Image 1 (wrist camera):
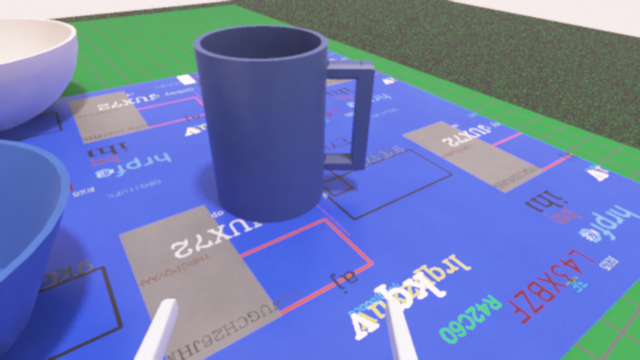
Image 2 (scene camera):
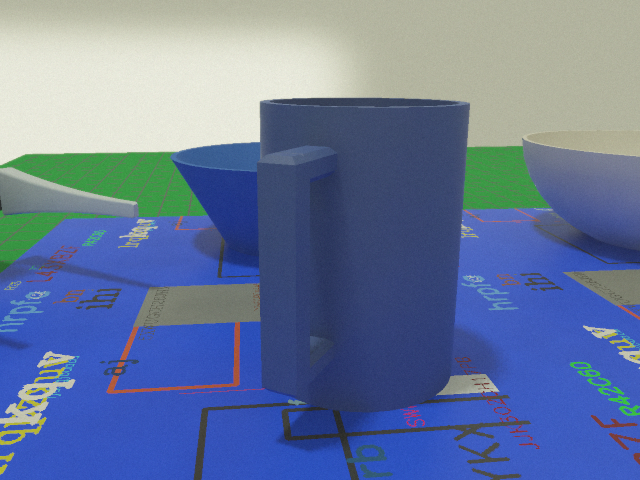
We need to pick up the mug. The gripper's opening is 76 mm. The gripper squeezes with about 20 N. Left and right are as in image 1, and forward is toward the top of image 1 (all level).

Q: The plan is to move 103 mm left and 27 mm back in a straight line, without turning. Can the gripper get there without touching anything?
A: No.
